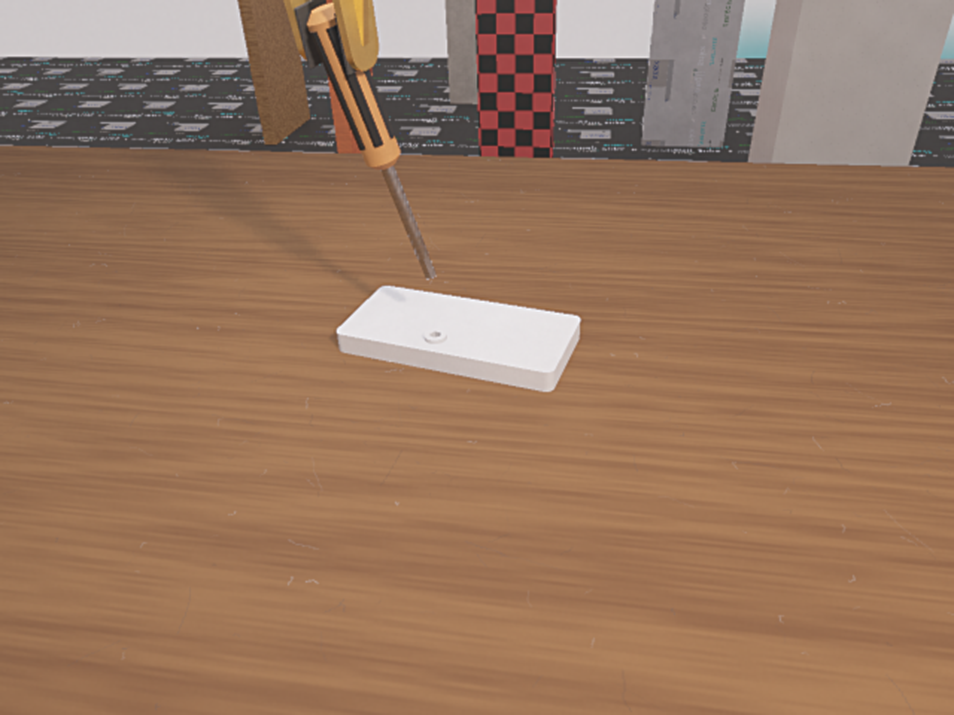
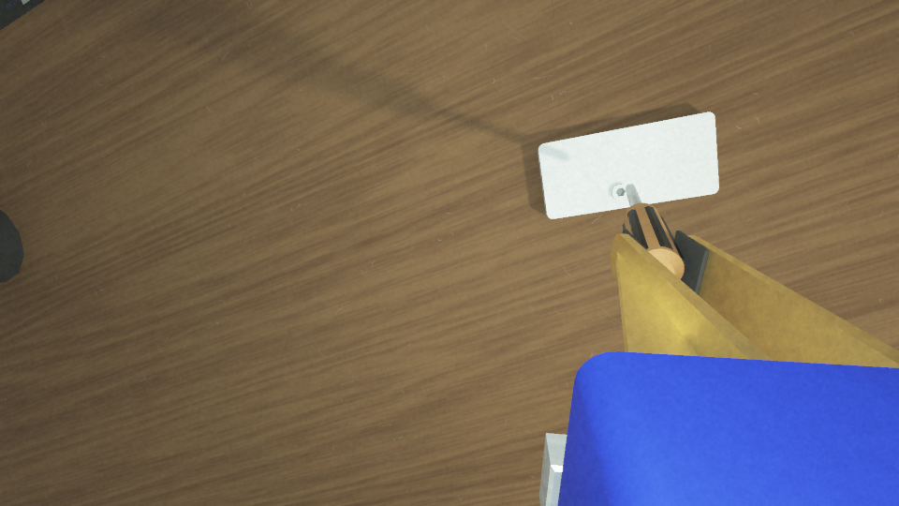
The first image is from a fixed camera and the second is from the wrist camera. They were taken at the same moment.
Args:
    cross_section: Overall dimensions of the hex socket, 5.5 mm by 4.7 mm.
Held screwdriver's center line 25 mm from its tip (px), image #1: x=410, y=225
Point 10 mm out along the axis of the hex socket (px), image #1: x=433, y=314
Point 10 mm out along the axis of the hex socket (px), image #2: x=625, y=192
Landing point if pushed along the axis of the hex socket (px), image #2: x=617, y=186
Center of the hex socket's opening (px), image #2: x=620, y=192
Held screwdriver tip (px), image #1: x=431, y=276
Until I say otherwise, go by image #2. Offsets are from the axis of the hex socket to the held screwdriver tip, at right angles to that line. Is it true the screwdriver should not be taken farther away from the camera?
No
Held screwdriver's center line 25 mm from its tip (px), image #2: x=634, y=200
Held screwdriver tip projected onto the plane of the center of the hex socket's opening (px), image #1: x=435, y=329
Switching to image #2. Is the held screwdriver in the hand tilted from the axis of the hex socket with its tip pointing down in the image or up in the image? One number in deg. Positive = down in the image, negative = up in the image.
-13
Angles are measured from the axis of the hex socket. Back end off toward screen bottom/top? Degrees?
Toward screen bottom, 13°
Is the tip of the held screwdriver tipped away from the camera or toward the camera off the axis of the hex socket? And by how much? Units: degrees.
9° away
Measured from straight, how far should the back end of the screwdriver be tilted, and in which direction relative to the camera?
9°, away from the camera
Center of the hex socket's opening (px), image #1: x=435, y=334
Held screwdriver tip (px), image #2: x=630, y=187
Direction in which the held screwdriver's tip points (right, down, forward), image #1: [0.29, 0.75, 0.59]
